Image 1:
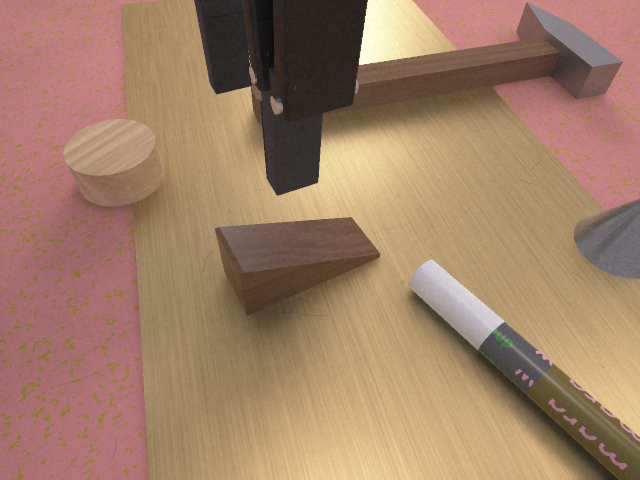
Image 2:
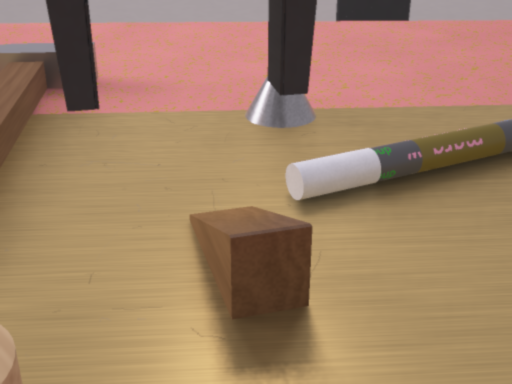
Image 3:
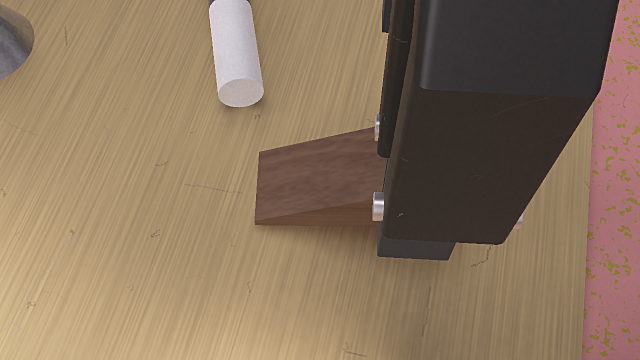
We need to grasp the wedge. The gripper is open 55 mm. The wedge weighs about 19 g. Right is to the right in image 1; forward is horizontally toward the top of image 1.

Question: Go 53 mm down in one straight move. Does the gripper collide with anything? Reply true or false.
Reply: true
